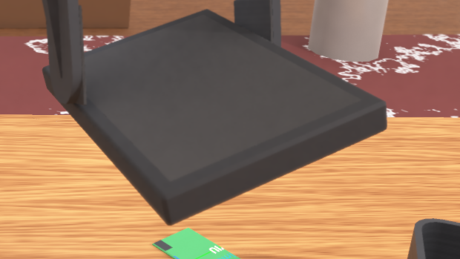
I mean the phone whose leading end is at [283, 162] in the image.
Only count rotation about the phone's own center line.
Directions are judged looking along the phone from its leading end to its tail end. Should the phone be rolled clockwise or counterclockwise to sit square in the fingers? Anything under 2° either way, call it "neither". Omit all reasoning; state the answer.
Clockwise
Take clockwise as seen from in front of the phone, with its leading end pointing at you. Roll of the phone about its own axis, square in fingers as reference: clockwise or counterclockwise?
Counterclockwise
